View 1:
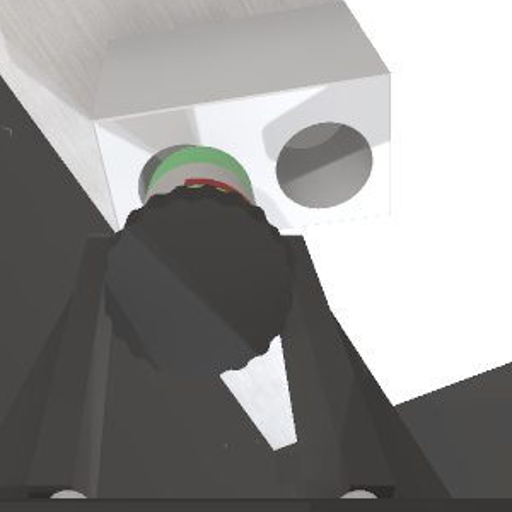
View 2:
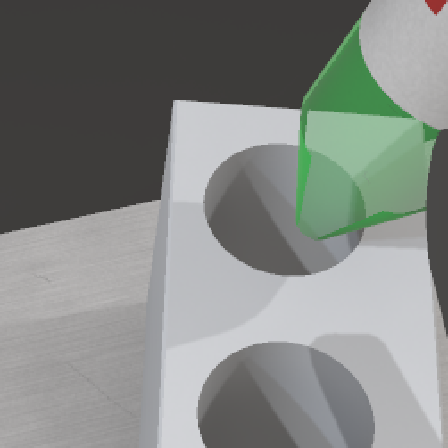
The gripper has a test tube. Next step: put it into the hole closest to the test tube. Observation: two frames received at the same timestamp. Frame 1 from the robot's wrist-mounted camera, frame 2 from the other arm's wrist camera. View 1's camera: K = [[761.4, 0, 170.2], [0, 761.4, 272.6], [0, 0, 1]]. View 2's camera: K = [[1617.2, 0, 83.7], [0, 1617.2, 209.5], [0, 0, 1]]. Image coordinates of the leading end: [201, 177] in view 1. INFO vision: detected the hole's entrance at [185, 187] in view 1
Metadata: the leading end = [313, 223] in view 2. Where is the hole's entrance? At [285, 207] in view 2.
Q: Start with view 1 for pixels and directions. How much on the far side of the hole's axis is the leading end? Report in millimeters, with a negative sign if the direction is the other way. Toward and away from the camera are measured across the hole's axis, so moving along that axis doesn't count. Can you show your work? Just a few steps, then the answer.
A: View 1: leading end at [201, 177], hole at [185, 187]
View 2: leading end at [313, 223], hole at [285, 207]
Let g be the gap along the axis, d the offset away from view 1's camera, and s the offset to the right in view 1
s ≈ 5.0 mm
In view 1 it looks -2.8 mm out along the axis: 0.48 g + 0.87 d - 0.02 s = -2.8
In view 2 it looks -1.4 mm out along the axis: 0.6 g - 0.07 d - 0.8 s = -1.4
Solving: g = 3.7 mm, d = -5.2 mm
Answer: -5.2
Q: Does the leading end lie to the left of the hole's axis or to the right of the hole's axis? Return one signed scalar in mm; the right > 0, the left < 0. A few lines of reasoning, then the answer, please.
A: Leading end at [201, 177], hole at [185, 187]
Gap along the axis ≈ 3.7 mm
Pushed straight in, it lands at [200, 171]
Its miss has a component of 16.2 px to the right
Scale that way ≈ 3.24 px/mm
Offset = 16.2 / 3.24 = 5.0 mm
Answer: 5.0
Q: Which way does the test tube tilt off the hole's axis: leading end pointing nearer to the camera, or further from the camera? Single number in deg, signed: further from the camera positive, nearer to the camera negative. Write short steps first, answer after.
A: If it were straight, the test tube would be seen about 28° from end-on
It's seen about 13° from end-on
Its tail end leans 28 - 13 = 15° nearer to the camera, so its leading end points further from the camera
Answer: 15
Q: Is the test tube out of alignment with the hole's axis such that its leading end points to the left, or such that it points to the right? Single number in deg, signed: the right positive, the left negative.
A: 2
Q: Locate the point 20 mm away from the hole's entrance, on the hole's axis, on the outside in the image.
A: [186, 221]
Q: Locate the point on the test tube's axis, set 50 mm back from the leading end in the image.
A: [199, 223]
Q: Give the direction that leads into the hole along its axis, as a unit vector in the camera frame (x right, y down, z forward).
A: [0.00, -0.58, 0.82]
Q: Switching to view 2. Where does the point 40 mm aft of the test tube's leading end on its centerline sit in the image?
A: [420, 88]
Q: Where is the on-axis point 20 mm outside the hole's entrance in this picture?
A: [301, 139]
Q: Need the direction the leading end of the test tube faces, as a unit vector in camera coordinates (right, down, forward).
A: [-0.31, 0.54, 0.79]
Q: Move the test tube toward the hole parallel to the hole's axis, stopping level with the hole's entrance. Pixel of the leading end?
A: [310, 234]
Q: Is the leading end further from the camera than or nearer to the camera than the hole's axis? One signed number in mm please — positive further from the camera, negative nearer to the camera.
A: -4.4
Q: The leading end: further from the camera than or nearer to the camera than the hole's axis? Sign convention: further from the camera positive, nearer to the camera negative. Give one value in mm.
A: -4.4
